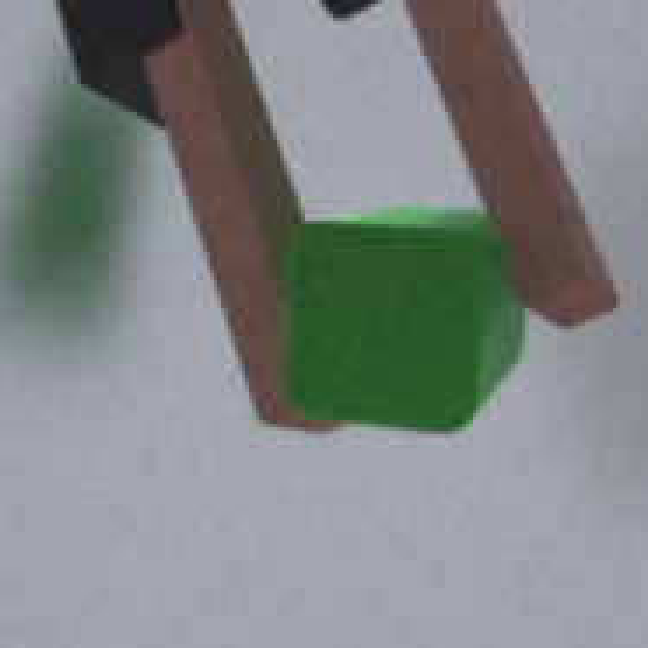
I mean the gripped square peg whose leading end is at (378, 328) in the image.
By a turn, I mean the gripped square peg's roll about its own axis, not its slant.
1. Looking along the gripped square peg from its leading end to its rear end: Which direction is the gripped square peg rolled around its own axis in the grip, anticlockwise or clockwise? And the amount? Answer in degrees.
29 deg clockwise
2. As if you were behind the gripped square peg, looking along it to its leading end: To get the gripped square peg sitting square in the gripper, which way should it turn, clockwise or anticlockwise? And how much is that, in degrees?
29 deg clockwise
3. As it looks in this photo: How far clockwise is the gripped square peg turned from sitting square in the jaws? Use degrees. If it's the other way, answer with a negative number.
29
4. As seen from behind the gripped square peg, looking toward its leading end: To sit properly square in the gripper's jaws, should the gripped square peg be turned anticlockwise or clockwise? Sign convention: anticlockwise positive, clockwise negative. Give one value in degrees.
-29
